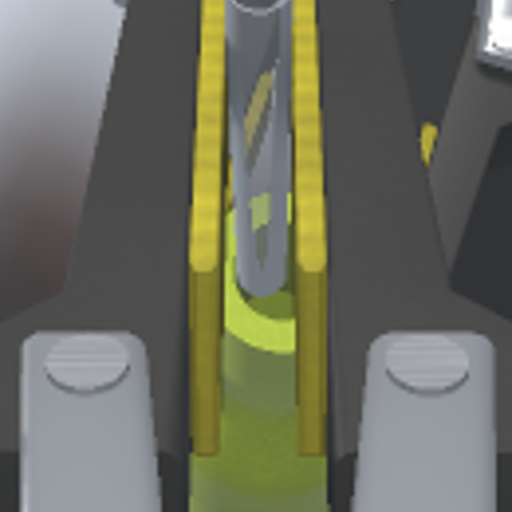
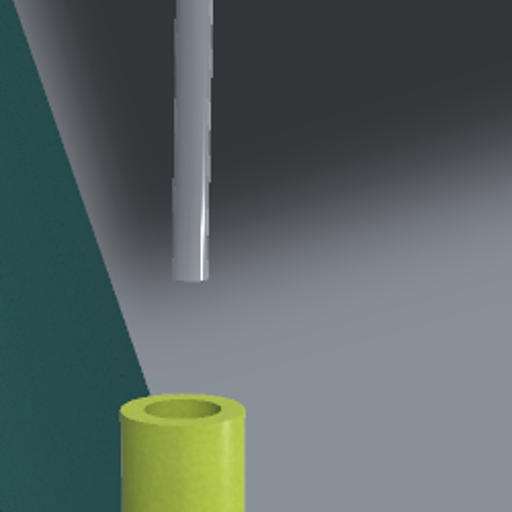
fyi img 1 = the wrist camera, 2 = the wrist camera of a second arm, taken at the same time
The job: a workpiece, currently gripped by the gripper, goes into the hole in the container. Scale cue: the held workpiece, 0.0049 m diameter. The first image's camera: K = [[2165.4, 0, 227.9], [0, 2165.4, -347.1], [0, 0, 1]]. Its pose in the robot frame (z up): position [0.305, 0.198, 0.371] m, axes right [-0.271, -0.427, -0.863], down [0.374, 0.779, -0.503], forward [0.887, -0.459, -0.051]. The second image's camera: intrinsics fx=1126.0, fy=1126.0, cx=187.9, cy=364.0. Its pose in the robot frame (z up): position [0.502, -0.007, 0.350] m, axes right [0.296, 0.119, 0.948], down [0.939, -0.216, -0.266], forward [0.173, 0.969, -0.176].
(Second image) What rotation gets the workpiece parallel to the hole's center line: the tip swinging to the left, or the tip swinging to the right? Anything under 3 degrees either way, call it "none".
none
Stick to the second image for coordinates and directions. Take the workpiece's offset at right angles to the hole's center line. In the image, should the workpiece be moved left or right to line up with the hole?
Left
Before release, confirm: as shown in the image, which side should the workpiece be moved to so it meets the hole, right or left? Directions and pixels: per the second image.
Left
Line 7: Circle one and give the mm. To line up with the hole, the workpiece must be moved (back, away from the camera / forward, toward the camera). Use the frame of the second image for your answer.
Forward, toward the camera, 5.1 mm
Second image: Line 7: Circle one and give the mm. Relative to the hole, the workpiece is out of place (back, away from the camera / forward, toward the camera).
Back, away from the camera, 5.1 mm
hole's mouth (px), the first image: [282, 270]
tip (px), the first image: [261, 272]
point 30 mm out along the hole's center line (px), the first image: [291, 188]
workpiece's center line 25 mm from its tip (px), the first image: [260, 199]
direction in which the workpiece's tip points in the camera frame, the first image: [0.02, 0.51, 0.86]
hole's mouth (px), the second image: [182, 408]
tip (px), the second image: [189, 278]
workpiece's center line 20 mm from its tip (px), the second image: [192, 130]
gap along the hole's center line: 17.1 mm
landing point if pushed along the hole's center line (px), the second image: [190, 399]
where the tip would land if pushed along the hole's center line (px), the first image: [258, 313]
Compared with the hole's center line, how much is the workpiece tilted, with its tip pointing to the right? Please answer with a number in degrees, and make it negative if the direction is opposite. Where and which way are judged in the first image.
1
